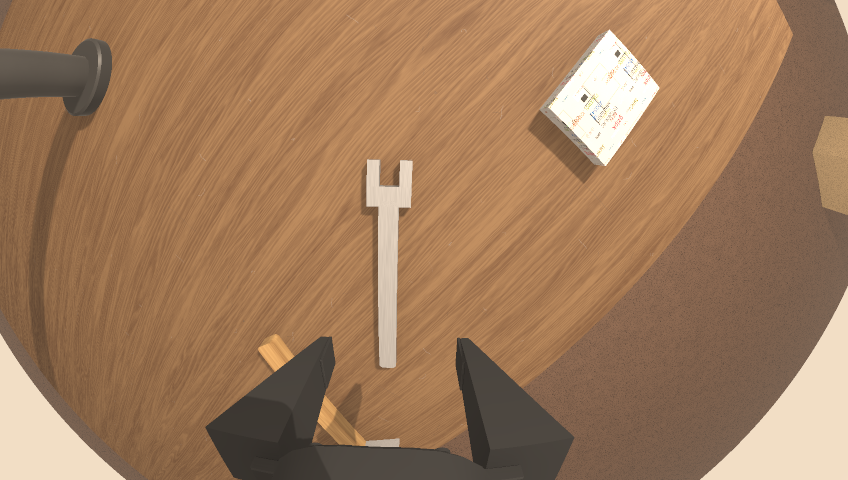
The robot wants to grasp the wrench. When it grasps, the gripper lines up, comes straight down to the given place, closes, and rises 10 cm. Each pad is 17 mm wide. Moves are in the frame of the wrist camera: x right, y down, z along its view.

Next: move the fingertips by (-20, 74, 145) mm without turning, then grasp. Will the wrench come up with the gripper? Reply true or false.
false

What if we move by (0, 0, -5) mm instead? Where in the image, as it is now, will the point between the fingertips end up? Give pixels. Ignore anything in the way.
(393, 355)

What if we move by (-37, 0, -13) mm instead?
(315, 357)

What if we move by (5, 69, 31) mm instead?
(408, 433)

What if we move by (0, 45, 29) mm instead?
(400, 403)
